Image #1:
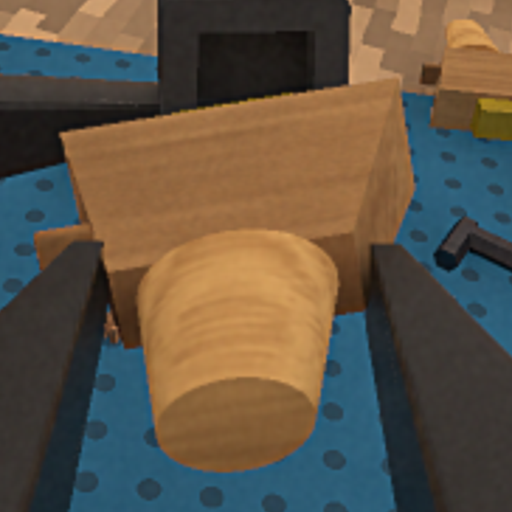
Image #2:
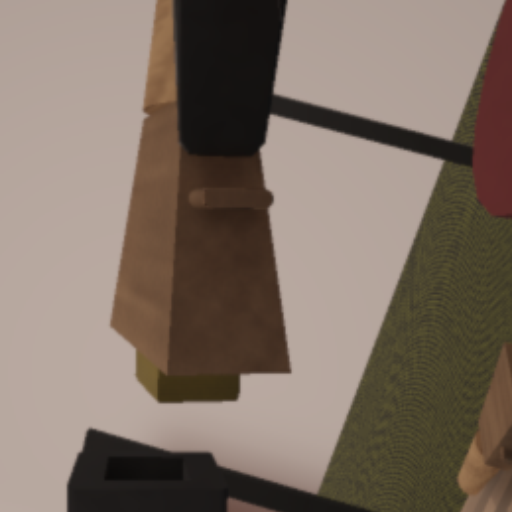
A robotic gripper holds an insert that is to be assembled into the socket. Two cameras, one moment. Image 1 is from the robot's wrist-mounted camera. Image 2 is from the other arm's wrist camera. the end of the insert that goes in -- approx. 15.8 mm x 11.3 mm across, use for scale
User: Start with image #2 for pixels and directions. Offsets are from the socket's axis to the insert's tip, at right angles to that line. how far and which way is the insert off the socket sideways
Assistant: 5 mm right
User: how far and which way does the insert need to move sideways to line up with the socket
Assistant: 5 mm left
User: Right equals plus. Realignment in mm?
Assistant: -5 mm
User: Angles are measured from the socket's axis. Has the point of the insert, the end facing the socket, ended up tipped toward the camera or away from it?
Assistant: Away from it
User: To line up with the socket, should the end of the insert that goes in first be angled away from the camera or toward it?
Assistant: toward
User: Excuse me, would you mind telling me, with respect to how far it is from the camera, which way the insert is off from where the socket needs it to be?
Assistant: Too near the camera
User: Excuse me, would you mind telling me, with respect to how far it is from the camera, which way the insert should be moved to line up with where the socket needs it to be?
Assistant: Farther from the camera
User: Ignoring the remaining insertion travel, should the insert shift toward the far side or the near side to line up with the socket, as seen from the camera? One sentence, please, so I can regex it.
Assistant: It should shift toward the far side.
